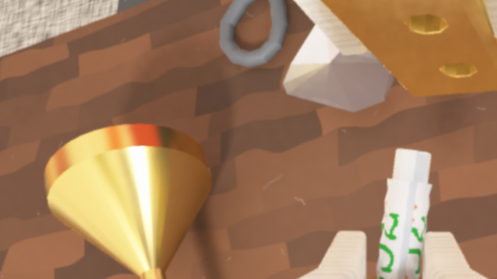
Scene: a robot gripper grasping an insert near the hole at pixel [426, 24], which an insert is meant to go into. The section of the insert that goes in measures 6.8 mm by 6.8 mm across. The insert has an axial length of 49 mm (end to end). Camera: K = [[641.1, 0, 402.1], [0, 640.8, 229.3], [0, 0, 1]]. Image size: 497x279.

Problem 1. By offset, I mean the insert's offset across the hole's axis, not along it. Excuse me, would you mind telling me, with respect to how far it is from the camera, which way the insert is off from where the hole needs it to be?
Too far from the camera

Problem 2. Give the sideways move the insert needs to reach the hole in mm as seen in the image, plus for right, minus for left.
+1 mm

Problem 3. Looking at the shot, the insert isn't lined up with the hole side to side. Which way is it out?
Left

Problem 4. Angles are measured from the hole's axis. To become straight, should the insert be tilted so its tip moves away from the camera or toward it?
It should be tilted so its tip moves away from the camera.

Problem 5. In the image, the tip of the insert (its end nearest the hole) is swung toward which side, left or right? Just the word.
right

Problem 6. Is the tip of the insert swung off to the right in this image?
Yes.

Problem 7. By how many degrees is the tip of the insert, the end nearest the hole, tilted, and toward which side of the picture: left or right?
4° to the right
